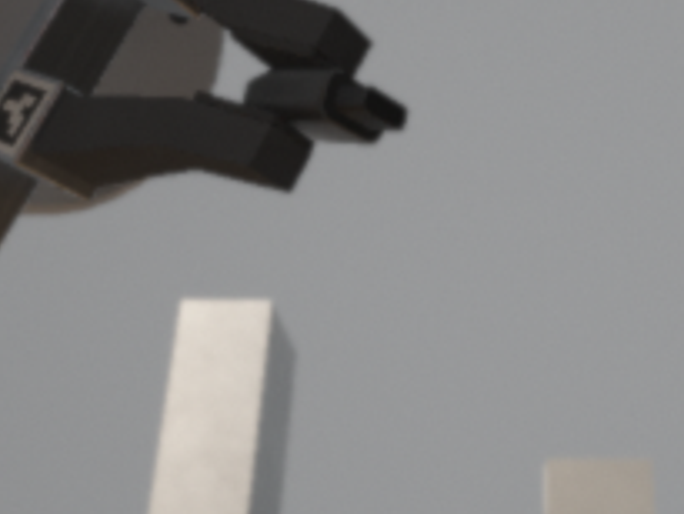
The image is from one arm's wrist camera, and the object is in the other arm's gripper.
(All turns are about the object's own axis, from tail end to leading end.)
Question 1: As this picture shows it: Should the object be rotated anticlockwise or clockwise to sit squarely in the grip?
Clockwise

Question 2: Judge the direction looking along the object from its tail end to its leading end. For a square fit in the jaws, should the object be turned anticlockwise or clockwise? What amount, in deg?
8 degrees anticlockwise
